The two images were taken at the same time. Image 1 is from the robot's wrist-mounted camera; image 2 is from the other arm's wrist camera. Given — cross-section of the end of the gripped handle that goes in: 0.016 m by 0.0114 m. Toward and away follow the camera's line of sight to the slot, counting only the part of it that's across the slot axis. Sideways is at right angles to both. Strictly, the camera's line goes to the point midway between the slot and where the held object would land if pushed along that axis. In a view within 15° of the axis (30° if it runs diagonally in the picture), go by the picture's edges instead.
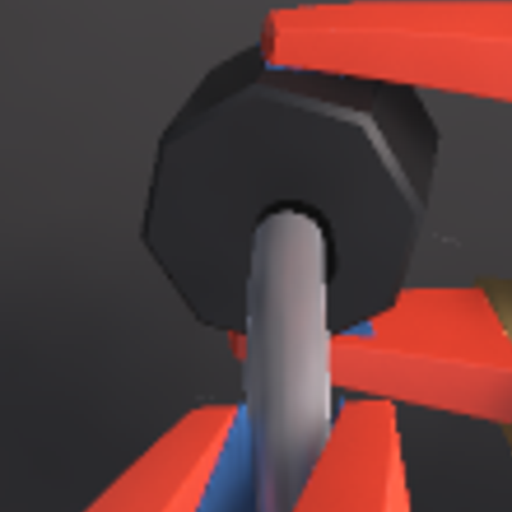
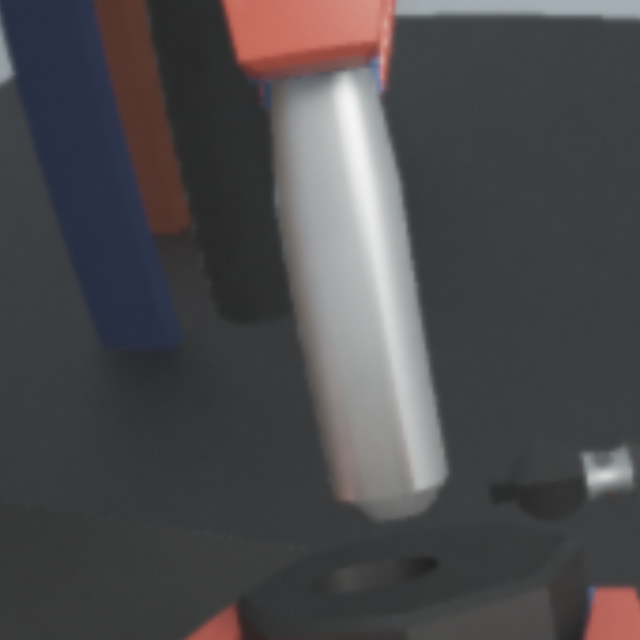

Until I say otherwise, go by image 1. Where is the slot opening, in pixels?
(294, 249)
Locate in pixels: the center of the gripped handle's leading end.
(288, 246)
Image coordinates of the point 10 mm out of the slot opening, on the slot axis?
(285, 275)
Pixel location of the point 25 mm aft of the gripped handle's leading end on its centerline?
(287, 322)
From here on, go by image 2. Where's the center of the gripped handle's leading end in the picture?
(396, 509)
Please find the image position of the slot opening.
(373, 574)
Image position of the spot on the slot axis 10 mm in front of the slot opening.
(361, 505)
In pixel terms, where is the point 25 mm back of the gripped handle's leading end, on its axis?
(360, 332)
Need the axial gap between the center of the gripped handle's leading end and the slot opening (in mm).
8.7
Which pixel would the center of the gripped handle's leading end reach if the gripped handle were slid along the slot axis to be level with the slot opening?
(406, 570)
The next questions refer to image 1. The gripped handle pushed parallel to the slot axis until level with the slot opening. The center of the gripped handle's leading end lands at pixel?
(296, 223)
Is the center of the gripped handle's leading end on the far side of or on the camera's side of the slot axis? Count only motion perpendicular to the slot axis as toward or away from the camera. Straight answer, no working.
Camera's side
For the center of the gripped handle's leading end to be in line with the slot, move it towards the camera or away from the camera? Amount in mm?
4.7 mm away
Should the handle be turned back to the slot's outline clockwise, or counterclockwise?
counterclockwise
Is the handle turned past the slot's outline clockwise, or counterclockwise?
clockwise
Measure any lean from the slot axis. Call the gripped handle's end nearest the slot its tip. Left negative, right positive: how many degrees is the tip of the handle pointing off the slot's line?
-9°
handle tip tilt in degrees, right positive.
-9
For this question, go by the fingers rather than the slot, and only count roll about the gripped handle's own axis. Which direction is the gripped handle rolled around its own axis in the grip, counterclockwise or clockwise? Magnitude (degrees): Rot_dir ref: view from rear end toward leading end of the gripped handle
8 deg clockwise
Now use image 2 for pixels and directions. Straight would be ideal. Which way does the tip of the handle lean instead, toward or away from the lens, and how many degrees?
Away from the lens, 9°
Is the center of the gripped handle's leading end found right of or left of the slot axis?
Right
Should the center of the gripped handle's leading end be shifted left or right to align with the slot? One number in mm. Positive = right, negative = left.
-4.7
